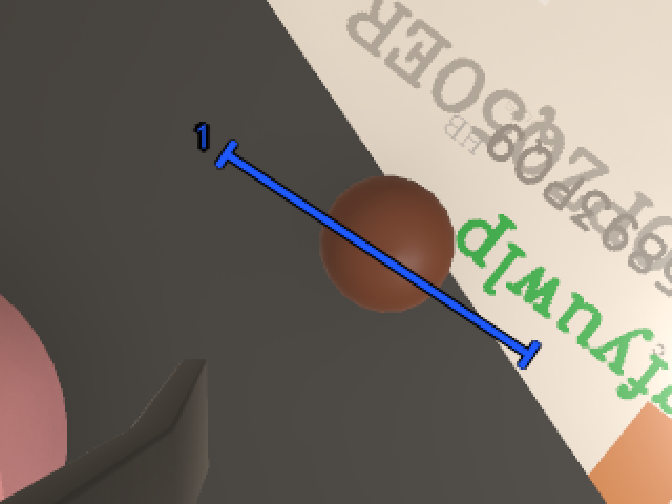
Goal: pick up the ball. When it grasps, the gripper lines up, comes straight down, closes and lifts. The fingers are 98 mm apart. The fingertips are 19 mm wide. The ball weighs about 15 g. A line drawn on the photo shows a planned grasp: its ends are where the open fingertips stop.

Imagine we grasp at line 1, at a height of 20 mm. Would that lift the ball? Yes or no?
Yes
